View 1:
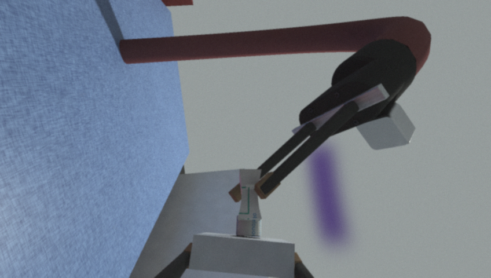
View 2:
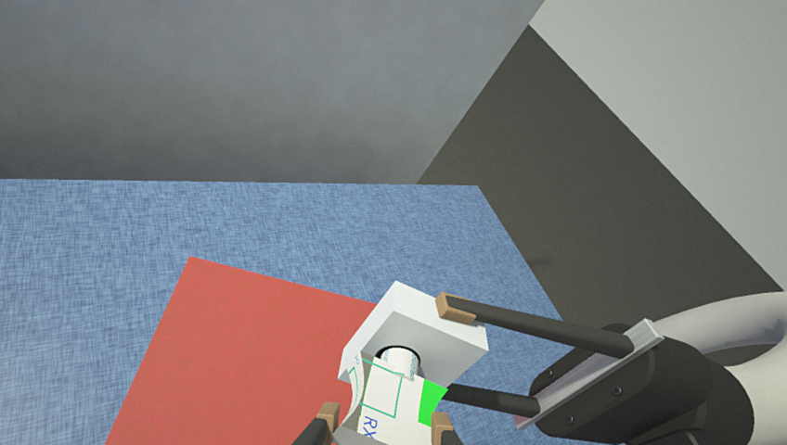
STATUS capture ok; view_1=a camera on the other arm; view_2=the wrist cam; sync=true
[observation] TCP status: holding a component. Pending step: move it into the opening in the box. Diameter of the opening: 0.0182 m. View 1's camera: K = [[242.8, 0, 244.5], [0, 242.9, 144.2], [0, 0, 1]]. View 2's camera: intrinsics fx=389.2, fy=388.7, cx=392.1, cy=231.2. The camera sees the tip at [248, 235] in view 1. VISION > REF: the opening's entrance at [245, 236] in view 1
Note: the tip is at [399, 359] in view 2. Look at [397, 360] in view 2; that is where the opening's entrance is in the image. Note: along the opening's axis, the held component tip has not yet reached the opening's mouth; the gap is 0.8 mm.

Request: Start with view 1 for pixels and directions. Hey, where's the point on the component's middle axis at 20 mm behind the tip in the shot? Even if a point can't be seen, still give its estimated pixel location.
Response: [248, 203]

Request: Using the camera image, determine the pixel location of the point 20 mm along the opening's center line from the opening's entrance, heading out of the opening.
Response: [247, 204]

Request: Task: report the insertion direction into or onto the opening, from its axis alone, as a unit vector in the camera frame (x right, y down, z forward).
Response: [-0.09, 0.94, -0.32]

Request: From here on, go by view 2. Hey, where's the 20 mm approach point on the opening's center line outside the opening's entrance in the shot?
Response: [394, 404]

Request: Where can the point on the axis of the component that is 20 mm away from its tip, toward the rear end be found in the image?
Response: [392, 404]

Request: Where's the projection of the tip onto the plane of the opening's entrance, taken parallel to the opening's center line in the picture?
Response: [400, 357]

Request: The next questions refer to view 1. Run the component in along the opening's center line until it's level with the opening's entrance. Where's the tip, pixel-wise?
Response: [248, 237]

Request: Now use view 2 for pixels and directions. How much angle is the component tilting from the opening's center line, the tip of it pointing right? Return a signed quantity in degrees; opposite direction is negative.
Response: +5

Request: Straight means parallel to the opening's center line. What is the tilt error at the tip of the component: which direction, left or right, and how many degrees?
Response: Right, 5°

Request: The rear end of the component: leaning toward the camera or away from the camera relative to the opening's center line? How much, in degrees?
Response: Away, 2°
